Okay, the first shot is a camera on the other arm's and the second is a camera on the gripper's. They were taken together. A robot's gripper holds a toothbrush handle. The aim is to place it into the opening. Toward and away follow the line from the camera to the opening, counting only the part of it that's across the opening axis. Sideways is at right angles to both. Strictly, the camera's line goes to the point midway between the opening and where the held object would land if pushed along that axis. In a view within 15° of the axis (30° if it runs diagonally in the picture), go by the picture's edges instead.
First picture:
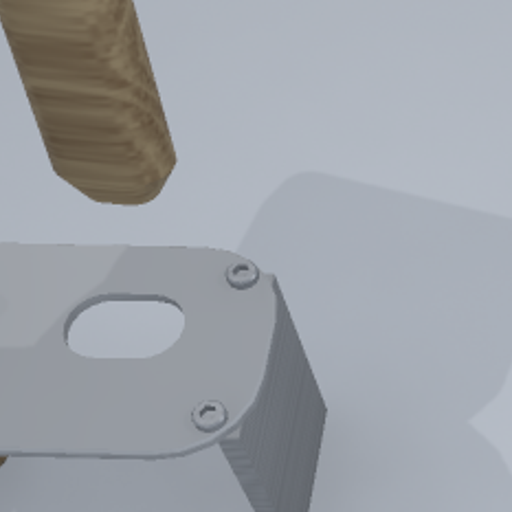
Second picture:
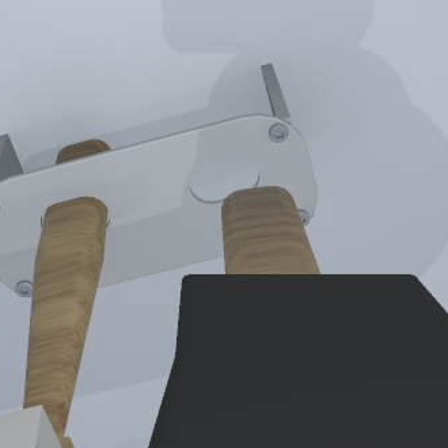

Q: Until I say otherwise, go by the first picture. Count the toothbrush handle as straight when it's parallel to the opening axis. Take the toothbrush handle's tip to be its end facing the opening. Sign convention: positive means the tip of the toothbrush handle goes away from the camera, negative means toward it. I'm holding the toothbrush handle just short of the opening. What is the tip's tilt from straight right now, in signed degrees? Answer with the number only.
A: -12
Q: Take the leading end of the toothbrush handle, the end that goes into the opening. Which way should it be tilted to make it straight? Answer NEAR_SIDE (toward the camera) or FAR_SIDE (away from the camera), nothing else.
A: FAR_SIDE
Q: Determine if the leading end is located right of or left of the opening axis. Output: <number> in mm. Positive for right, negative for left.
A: +7.8
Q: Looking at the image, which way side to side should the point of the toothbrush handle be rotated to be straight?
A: Right
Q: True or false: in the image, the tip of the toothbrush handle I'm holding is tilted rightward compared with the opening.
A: False
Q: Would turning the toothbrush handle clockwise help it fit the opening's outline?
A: No.
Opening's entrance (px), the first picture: (123,325)
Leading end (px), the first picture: (124,191)
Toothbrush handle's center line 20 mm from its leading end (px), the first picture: (74,35)
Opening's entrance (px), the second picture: (224,180)
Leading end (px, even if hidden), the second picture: (257,204)
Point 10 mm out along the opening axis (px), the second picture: (227,203)
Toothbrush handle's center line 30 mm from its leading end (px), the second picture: (267,255)
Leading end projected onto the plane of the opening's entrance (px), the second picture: (246,157)
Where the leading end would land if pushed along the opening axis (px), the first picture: (178,299)
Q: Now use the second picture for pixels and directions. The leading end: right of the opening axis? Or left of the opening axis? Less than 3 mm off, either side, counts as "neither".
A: Right
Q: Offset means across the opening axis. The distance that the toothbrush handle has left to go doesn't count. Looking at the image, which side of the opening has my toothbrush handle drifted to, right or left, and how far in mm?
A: Right, 6.0 mm
